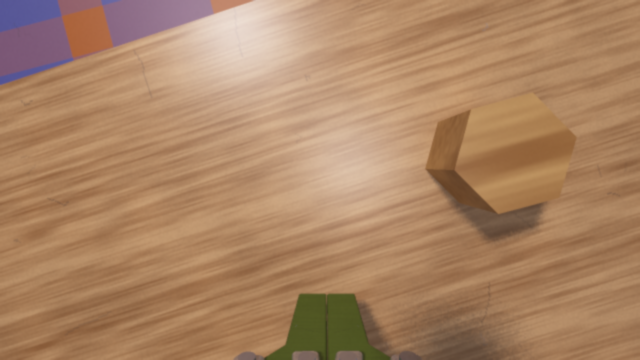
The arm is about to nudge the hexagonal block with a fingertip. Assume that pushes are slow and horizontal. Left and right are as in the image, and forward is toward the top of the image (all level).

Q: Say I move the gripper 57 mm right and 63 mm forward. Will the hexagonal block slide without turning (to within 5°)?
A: No.

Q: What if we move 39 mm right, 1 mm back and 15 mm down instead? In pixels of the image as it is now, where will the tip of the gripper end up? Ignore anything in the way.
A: (427, 308)
